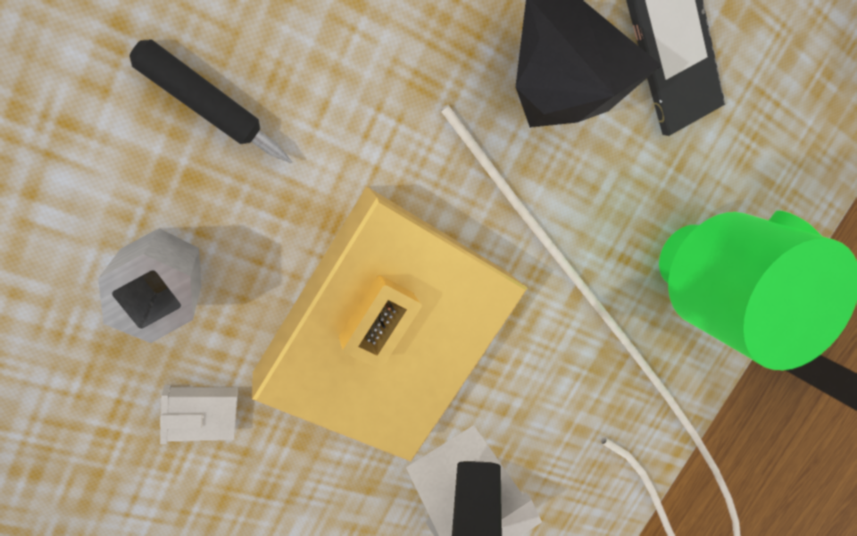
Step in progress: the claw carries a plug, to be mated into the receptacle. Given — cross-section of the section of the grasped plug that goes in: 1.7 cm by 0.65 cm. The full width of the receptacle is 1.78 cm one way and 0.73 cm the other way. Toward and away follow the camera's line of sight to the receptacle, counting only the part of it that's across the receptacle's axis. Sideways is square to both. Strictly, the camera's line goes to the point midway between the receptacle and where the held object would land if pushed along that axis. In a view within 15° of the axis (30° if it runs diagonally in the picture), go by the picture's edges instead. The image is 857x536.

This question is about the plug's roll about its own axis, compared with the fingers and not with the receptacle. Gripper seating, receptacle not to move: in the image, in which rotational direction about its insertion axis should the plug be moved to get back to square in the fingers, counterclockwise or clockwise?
Clockwise
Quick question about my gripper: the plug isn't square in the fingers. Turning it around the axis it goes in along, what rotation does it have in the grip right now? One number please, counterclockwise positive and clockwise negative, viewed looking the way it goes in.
21.6°
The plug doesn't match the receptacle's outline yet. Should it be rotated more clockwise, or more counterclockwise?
It should be rotated more counterclockwise.
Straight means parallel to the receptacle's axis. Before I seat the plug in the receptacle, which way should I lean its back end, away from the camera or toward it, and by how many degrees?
Toward the camera, by 5.2 degrees.
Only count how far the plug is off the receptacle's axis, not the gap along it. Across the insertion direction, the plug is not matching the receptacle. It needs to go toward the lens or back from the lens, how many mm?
Toward the lens, 3 mm.
